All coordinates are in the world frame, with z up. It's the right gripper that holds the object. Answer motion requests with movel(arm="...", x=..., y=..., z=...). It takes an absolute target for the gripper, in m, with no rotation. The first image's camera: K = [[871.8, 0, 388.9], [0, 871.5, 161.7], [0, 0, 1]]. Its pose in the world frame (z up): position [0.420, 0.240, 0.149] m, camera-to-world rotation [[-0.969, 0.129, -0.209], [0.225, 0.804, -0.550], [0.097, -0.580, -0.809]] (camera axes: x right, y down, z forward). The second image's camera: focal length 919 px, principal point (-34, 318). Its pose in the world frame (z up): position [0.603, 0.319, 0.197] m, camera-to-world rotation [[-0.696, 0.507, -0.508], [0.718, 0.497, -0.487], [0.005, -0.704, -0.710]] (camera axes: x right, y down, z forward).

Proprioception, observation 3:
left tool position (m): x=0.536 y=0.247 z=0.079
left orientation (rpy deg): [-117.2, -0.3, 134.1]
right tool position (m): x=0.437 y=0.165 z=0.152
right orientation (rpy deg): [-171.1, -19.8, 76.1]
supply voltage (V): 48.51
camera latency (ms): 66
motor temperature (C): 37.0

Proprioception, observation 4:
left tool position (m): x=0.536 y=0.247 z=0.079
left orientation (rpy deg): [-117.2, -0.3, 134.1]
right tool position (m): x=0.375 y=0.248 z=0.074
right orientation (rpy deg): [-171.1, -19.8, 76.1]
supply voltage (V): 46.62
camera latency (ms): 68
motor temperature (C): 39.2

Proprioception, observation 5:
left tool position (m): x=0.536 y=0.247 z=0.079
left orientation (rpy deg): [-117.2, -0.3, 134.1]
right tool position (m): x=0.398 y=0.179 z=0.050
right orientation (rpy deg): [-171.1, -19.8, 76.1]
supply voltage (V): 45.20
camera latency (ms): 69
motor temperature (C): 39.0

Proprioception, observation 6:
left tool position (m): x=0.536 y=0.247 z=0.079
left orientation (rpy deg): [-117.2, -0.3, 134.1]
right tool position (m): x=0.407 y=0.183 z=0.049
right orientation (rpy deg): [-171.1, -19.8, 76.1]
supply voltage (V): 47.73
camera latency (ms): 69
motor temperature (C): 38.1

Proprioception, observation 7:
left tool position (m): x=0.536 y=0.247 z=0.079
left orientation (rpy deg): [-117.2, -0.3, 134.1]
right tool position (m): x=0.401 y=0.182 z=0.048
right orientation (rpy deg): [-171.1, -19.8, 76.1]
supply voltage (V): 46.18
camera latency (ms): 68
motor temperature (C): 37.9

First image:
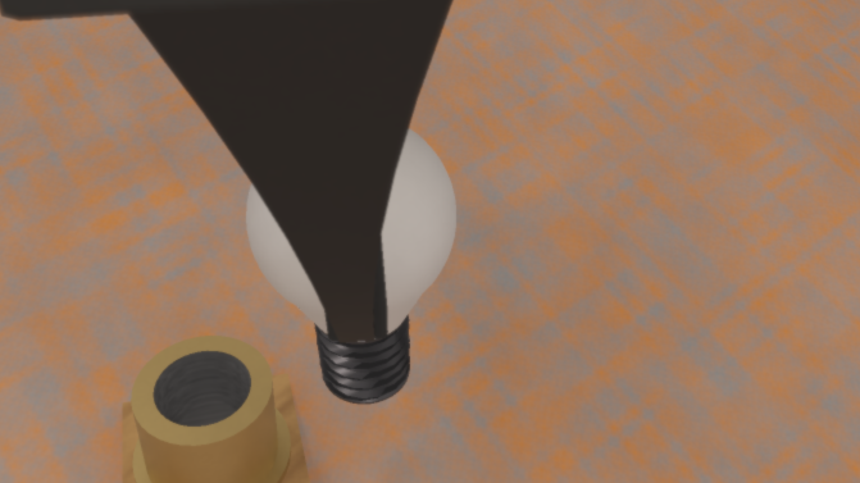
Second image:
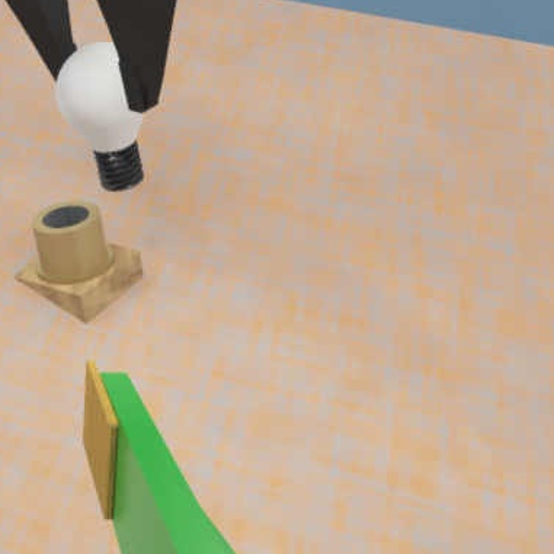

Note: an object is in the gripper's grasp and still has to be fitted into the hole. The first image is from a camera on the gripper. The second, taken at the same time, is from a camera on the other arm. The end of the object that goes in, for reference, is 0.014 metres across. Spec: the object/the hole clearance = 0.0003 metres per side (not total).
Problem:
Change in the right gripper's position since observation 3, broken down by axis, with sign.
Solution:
x=-0.036 y=0.017 z=-0.104

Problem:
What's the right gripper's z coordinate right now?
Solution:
0.048
